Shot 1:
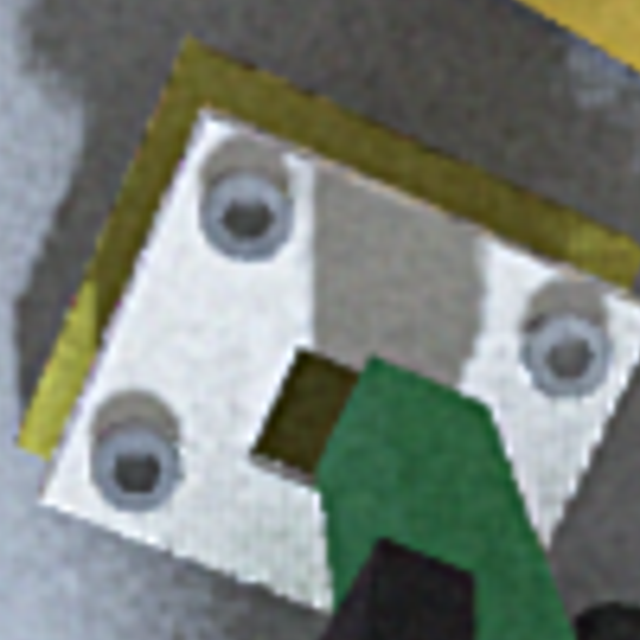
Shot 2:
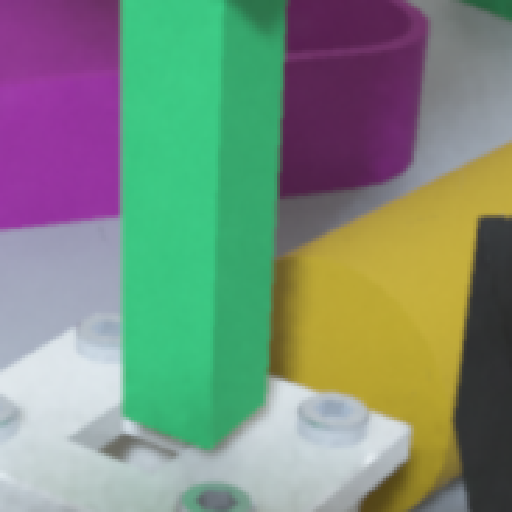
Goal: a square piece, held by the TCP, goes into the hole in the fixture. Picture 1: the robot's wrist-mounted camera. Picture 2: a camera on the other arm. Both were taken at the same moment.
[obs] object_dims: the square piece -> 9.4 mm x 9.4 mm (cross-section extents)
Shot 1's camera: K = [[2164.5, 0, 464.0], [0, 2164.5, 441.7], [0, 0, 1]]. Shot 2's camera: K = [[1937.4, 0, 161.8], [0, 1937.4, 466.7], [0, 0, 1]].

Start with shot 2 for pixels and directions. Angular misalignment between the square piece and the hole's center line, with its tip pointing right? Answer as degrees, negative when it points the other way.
+1.9

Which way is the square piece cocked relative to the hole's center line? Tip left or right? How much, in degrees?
Right, 1.9°

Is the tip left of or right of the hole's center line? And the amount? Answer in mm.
Right, 5 mm

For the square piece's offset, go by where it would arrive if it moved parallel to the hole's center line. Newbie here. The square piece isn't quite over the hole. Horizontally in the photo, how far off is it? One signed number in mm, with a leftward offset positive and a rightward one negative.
-5 mm

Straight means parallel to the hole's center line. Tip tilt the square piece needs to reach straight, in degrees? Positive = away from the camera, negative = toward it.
-3.0°
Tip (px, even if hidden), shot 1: (401, 433)
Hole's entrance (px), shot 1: (331, 429)
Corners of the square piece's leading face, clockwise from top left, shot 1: (374, 361), (477, 405), (429, 502), (326, 461)
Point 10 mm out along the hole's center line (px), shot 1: (342, 469)
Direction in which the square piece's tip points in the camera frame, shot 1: [-0.11, -0.34, 0.94]
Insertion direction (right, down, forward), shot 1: [-0.13, -0.28, 0.95]
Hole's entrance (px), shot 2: (138, 435)
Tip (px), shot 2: (194, 415)
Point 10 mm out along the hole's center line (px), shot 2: (143, 338)
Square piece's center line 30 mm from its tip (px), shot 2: (201, 108)
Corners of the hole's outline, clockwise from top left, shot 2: (64, 439), (126, 398), (211, 430), (152, 474)
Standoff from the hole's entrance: 3 mm
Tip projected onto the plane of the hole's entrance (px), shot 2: (192, 440)
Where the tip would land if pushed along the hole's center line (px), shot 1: (398, 423)
